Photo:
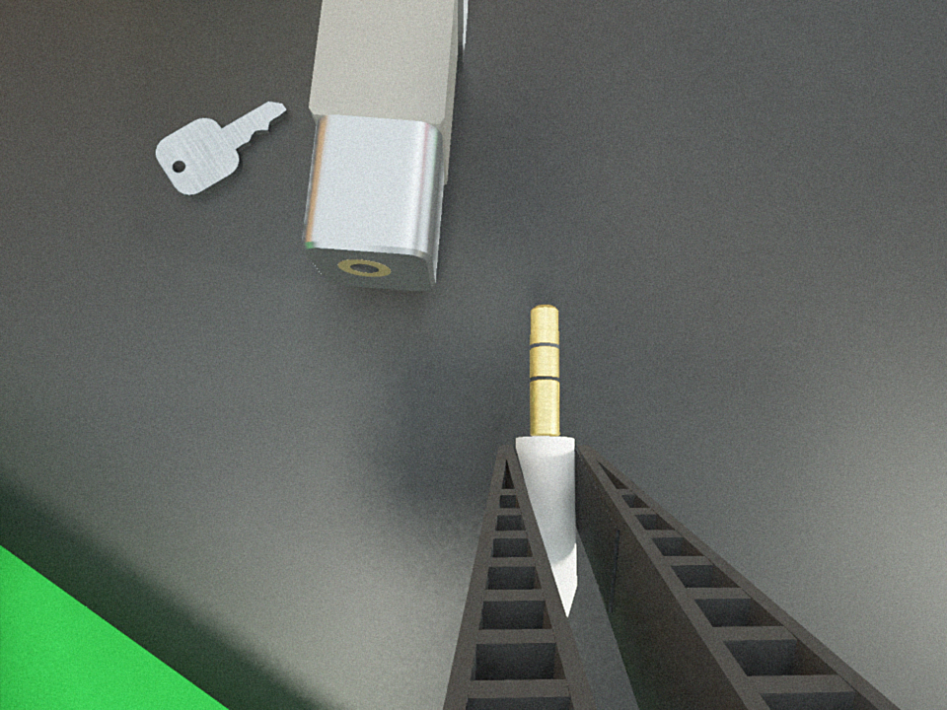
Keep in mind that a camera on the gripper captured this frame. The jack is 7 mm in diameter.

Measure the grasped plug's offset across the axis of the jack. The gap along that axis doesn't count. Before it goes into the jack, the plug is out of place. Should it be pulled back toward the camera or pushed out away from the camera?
Pushed out
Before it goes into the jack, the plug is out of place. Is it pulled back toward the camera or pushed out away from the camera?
Pulled back
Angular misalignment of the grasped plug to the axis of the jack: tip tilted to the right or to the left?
Left
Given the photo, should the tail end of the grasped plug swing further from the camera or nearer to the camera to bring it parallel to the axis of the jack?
Further
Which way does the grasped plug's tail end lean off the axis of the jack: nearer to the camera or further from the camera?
Nearer
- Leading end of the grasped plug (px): x=544, y=307
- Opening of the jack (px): x=364, y=268
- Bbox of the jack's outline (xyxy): [350, 263, 379, 272]
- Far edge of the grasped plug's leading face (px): x=542, y=310
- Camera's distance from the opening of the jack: 14.5 cm
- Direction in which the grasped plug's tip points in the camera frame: [0.02, -0.97, 0.22]
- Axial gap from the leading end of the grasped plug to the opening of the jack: 8.4 mm
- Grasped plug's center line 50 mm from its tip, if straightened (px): x=533, y=532
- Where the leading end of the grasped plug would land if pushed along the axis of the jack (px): x=546, y=272
